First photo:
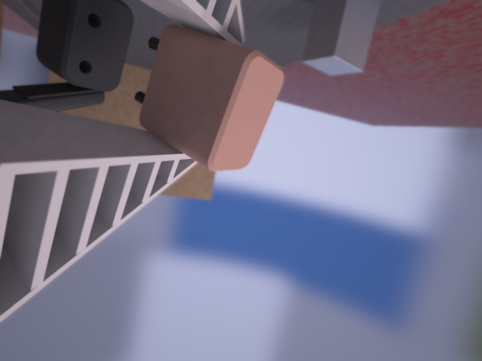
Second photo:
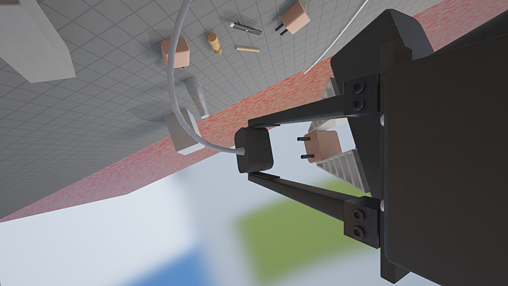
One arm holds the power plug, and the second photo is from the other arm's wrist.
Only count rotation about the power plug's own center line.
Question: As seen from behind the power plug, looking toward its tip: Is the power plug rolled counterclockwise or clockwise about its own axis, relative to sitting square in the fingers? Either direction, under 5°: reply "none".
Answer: none
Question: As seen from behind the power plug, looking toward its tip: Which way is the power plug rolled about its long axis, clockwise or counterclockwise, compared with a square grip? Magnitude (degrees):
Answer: 2° counterclockwise
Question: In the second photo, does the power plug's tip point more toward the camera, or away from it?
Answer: toward
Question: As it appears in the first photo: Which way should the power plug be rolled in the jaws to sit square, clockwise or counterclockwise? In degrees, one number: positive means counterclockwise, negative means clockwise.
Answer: -2
